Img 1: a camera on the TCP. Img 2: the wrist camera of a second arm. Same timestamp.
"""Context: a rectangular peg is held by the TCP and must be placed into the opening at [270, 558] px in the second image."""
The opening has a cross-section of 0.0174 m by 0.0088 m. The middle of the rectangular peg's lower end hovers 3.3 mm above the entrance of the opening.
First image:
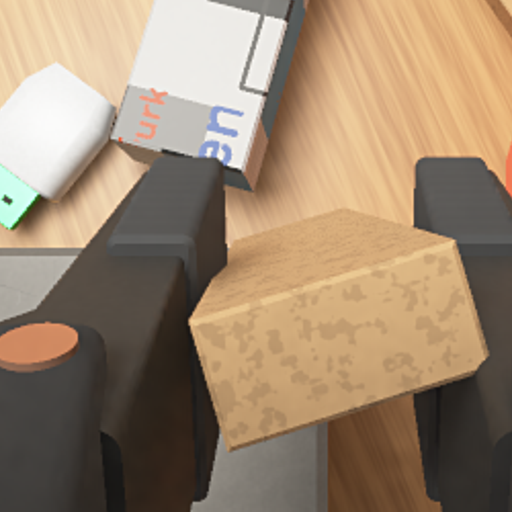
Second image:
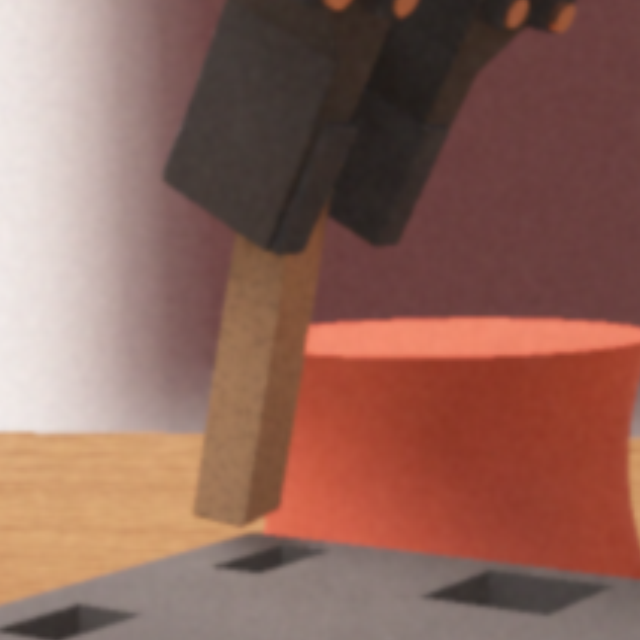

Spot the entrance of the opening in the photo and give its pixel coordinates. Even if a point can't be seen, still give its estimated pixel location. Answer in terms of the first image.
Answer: [220, 350]

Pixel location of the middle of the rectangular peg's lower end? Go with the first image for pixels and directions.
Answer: [297, 250]

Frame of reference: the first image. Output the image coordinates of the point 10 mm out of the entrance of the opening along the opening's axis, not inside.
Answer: [211, 350]

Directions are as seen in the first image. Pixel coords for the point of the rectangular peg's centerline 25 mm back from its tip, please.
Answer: [303, 264]

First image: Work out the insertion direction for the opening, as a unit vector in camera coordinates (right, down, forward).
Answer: [0.00, 0.19, 0.98]

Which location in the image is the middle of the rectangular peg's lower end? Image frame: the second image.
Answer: [237, 513]

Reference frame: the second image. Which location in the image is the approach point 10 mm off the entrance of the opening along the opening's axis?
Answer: [269, 489]

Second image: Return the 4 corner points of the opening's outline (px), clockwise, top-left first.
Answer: [208, 566], [281, 544], [331, 551], [259, 574]

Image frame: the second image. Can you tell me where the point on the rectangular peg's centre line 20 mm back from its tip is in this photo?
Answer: [257, 384]

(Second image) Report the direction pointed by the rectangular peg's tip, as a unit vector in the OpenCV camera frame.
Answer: [-0.15, 0.98, 0.13]

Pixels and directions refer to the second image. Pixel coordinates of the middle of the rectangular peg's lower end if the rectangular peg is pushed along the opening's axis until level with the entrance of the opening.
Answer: [237, 534]

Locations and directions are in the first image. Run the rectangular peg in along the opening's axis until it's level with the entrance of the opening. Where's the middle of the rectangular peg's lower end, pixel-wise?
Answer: [298, 252]

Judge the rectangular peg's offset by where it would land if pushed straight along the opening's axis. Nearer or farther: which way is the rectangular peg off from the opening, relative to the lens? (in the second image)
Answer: Farther

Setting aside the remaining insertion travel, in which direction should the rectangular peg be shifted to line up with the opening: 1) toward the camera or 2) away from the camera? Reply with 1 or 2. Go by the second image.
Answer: 1

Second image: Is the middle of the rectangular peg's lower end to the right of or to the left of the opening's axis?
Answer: left

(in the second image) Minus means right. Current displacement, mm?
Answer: 4.8 mm

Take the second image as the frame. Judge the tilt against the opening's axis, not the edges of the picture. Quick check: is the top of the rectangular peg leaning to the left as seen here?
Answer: No.

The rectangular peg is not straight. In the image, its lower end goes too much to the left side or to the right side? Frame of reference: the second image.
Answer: left

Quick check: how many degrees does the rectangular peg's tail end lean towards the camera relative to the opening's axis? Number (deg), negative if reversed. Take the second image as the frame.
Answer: 2.5

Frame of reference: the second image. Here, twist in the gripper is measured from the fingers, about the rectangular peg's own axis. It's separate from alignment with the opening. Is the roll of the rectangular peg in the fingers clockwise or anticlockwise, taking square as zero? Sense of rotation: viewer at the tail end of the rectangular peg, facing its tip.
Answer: anticlockwise

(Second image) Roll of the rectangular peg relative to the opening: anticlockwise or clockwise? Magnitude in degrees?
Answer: 16.9° anticlockwise

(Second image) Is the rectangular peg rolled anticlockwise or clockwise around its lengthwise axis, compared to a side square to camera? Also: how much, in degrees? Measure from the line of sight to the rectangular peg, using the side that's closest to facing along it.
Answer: 18.3° clockwise
